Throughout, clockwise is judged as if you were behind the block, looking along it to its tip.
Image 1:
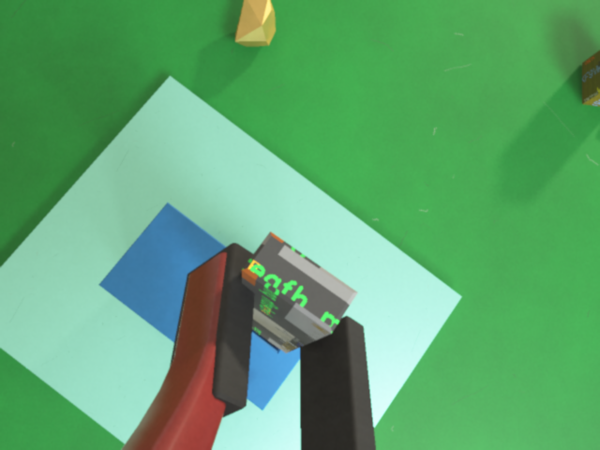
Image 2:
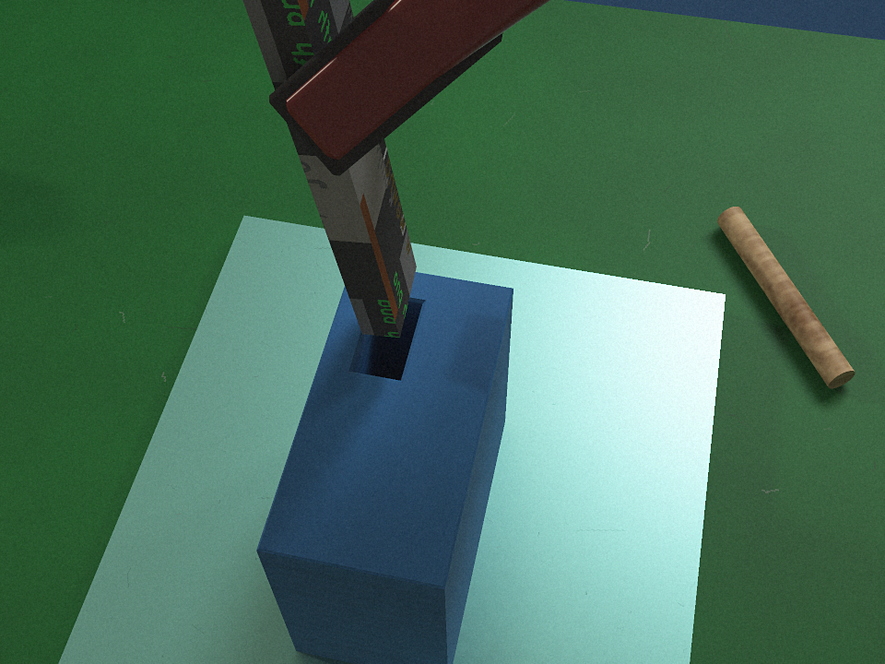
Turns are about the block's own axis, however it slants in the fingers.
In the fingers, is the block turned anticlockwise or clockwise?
clockwise
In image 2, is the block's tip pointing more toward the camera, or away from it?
away
